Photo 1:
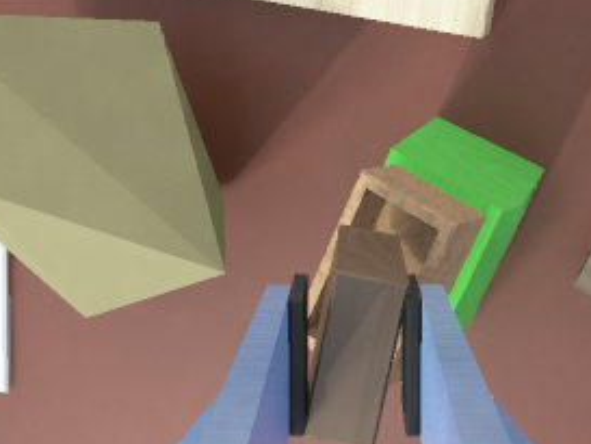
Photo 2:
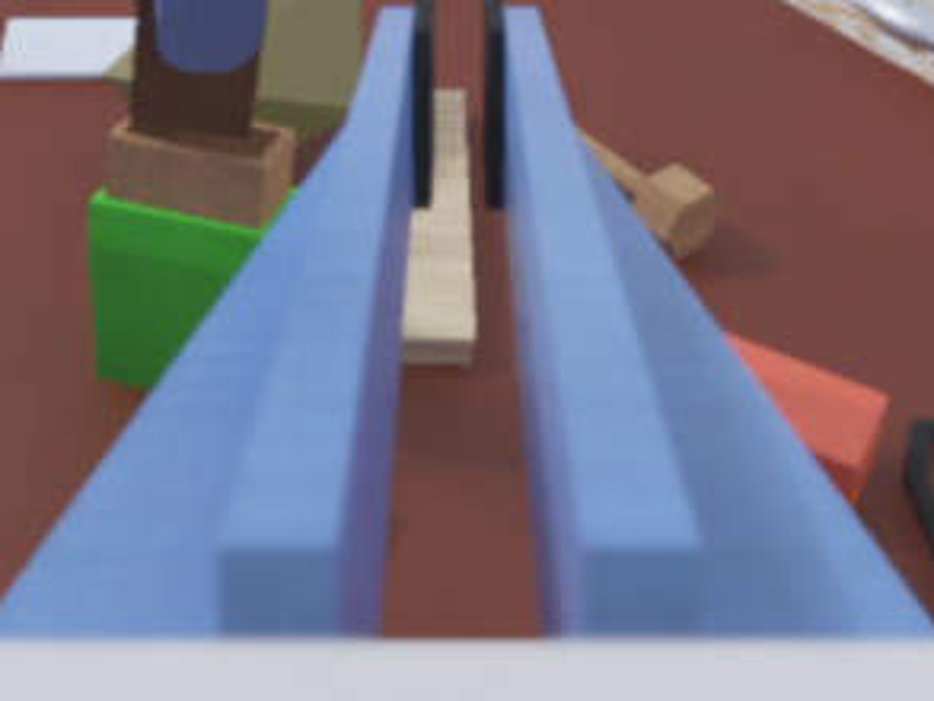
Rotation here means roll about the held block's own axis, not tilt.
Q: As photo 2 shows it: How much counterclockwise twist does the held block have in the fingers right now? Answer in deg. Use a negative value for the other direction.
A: -11.5
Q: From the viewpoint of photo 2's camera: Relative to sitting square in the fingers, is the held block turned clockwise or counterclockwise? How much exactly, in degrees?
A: clockwise, 11.5°
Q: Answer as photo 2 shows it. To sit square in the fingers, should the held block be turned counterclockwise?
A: yes
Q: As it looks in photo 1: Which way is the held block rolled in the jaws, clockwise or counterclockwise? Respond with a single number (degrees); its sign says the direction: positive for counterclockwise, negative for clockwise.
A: -11.5
